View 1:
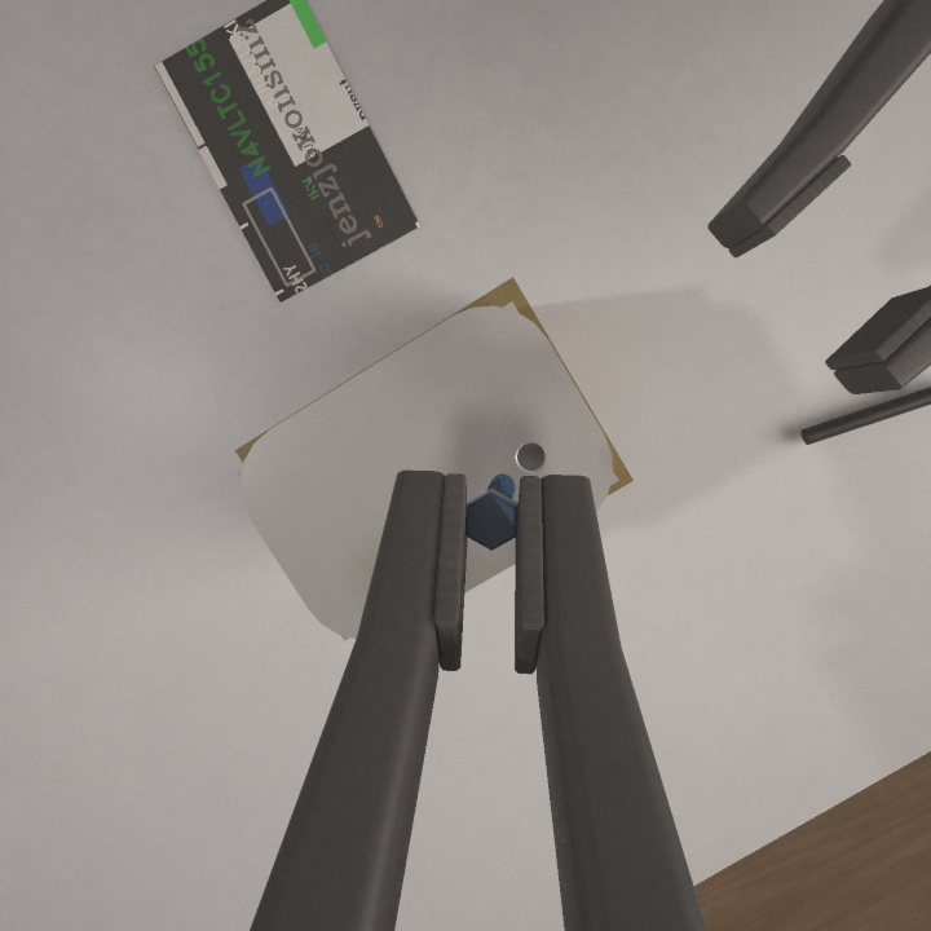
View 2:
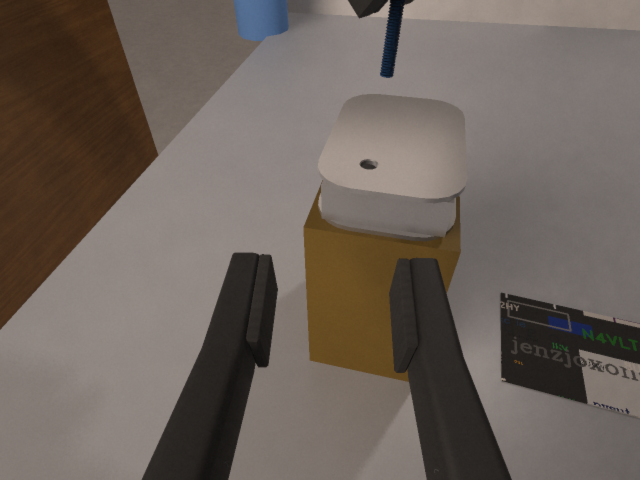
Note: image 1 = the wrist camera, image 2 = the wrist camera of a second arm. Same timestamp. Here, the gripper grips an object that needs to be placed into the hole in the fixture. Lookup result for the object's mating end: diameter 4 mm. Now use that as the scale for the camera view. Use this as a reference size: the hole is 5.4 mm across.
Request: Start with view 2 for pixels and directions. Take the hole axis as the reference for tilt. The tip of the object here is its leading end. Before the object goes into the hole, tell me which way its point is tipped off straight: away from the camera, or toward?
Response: Toward

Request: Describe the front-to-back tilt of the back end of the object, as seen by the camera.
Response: Leaning away from the camera

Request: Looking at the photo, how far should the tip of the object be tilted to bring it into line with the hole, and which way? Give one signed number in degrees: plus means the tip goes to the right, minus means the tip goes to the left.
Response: 2°

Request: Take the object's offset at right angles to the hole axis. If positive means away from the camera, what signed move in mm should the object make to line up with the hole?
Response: -5 mm

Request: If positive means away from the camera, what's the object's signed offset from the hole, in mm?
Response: +5 mm

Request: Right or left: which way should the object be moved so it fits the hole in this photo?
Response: left

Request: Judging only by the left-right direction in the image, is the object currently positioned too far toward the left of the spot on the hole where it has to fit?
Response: No

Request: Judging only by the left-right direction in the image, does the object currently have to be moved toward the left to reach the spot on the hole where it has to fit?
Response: Yes
